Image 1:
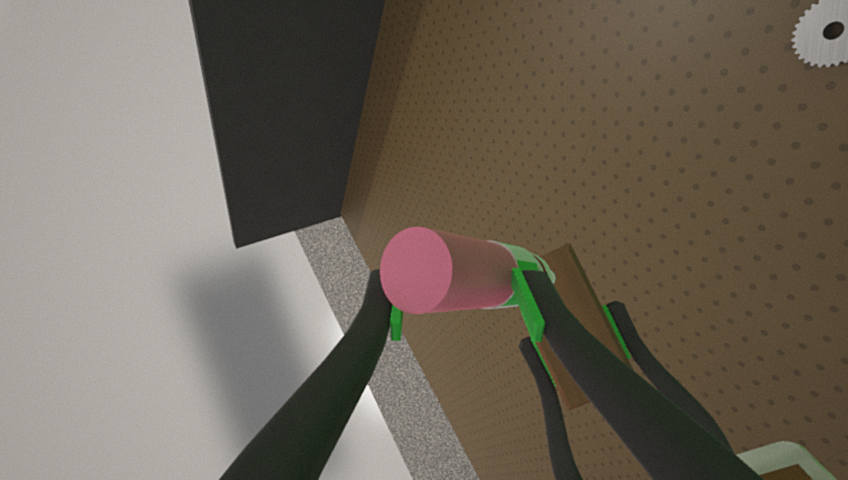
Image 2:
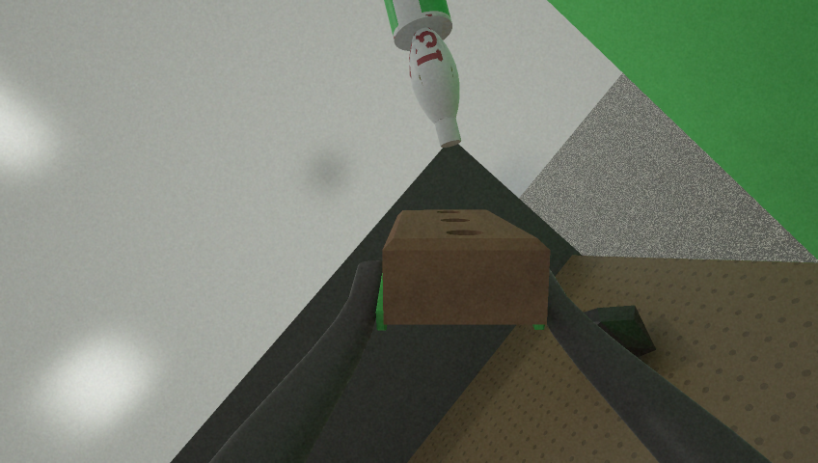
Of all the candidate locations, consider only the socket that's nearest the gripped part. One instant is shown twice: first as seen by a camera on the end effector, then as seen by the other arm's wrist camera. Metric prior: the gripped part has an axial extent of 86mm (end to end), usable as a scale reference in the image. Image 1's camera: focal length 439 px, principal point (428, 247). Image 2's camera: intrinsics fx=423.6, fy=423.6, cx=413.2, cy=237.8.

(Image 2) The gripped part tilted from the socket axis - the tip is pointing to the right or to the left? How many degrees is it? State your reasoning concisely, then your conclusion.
Tip at (450, 143)
30 mm back along its center line: (427, 49)
If it were straight, that would be at (451, 37)
The difference has a component of 25.3 px to the left
At about 3.39 px/mm, that's 25.3 / 3.39 = 7.5 mm
Its tail end leans asin(7.5 / 30) = 14° that way, so its tip points to the right
=> right, 14°
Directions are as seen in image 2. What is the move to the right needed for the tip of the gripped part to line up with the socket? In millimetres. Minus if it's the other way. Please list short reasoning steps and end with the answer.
Tip at (450, 143), socket at (448, 212)
Gap along the axis ≈ 20.3 mm
Pushed straight in, it lands at (450, 211)
Its miss has a component of 1.6 px to the right
Scale that way ≈ 3.29 px/mm
Offset = 1.6 / 3.29 = 0.5 mm
=> -0.5
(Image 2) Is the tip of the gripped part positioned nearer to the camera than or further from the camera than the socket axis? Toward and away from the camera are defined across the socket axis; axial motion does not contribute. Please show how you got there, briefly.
Tip at (450, 143), socket at (448, 212)
Gap along the axis ≈ 20.3 mm
Pushed straight in, it lands at (450, 211)
Its miss has a component of 0.4 px further from the camera
Scale that way ≈ 0.31 px/mm
Offset = 0.4 / 0.31 = 1.3 mm
=> further
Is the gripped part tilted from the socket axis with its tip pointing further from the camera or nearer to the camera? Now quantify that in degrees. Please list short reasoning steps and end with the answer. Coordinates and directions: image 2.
If it were straight, the gripped part would be seen about 94° from end-on
It's seen about 104° from end-on
Its tail end leans 104 - 94 = 10° further from the camera, so its tip points nearer to the camera
=> nearer, 10°
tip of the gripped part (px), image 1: (546, 278)
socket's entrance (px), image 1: (546, 277)
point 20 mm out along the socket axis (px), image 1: (546, 282)
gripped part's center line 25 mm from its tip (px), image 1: (522, 276)
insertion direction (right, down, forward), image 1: [0.26, -0.01, 0.97]
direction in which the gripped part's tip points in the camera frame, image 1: [0.53, 0.08, 0.84]
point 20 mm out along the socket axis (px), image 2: (449, 144)
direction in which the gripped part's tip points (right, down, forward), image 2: [0.24, 0.97, -0.06]
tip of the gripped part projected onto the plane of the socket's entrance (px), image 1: (546, 274)
